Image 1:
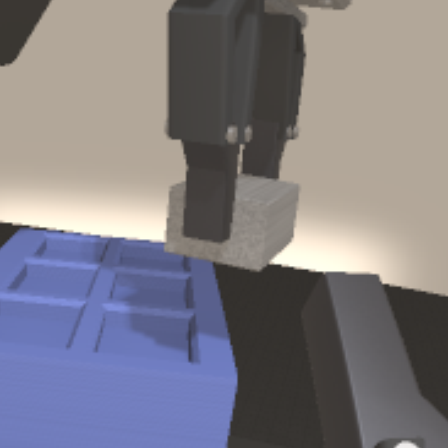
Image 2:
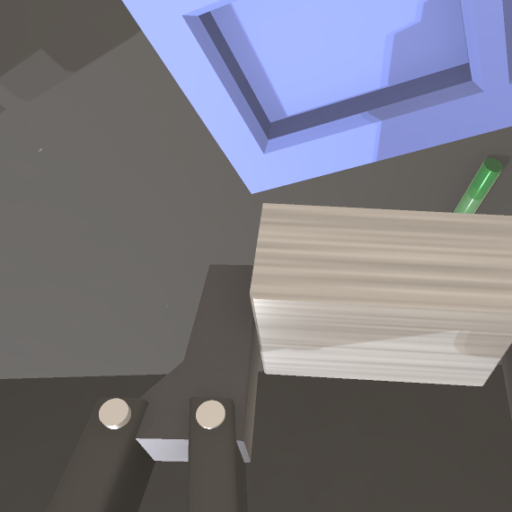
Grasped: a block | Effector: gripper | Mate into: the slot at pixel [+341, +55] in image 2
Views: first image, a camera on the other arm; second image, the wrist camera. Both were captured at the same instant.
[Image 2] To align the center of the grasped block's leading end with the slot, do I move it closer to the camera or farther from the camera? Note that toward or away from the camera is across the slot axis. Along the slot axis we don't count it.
Closer

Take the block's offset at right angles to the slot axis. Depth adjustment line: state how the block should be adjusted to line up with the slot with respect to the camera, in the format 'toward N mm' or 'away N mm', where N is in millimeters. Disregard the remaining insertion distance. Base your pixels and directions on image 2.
toward 24.7 mm

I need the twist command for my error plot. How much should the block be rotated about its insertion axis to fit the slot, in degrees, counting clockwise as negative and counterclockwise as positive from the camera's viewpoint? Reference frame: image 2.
21°

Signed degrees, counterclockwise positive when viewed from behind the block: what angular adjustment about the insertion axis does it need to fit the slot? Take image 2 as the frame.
+21
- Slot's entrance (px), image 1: (146, 330)
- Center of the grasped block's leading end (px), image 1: (232, 246)
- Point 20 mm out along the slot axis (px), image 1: (151, 273)
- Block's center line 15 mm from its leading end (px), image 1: (238, 202)
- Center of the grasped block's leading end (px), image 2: (381, 258)
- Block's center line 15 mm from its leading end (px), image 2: (381, 320)
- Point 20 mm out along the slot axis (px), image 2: (341, 122)
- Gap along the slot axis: 32.0 mm
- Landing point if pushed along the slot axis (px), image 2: (377, 150)
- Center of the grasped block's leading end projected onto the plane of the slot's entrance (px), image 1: (220, 338)

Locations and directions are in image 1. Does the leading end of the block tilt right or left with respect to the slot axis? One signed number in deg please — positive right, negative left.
0

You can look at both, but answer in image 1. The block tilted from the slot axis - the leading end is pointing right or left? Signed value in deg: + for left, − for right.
0
